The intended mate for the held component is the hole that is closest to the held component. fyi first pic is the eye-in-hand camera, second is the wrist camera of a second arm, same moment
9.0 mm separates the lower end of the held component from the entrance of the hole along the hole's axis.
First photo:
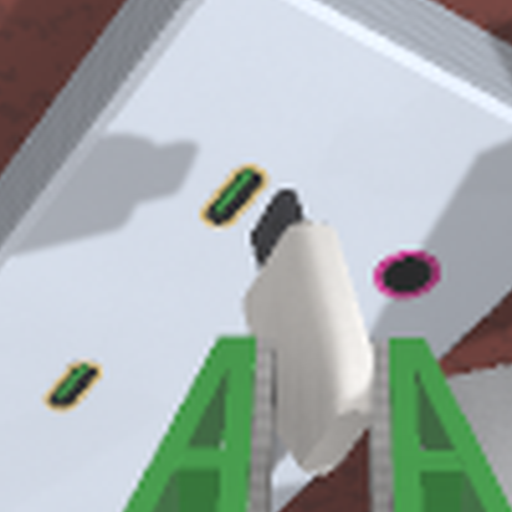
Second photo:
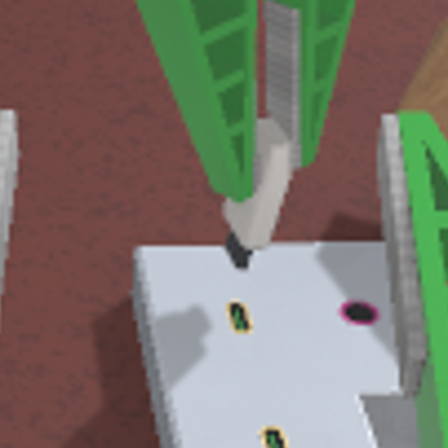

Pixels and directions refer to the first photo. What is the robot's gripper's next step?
Swing the held component's back end 7° left and 5° toward the camera, pivoting on its tip. Turn it 10° clockwise, as seen from its back end. Move the held component 3.8 mm left and 5.6 mm away from the camera. Then guide it straight in.

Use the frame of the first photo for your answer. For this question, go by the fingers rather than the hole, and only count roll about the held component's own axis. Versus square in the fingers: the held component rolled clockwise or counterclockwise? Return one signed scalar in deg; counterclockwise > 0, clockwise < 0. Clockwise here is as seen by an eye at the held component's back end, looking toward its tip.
-26
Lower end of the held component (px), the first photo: (272, 214)
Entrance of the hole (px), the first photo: (234, 197)
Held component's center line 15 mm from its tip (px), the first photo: (304, 328)
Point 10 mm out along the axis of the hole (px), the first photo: (240, 263)
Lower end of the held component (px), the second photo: (235, 258)
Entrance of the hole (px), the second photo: (239, 317)
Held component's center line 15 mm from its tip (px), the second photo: (255, 194)
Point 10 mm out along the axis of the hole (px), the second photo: (244, 275)
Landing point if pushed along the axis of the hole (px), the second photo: (231, 296)
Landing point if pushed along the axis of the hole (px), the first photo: (266, 154)
